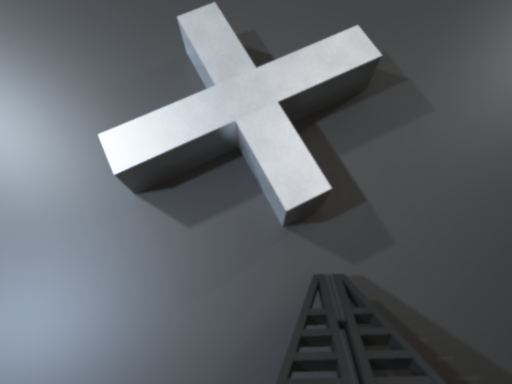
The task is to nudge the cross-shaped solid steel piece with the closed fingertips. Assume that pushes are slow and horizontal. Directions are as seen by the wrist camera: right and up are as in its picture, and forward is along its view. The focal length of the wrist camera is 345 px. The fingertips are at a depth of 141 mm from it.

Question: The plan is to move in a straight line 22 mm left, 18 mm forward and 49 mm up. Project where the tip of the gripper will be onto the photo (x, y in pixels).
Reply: (271, 162)

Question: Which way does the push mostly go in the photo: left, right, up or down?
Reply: up

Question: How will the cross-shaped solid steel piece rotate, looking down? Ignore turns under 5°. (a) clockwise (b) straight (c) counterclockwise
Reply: b

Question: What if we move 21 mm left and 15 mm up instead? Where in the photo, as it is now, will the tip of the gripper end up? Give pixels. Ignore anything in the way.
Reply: (276, 243)
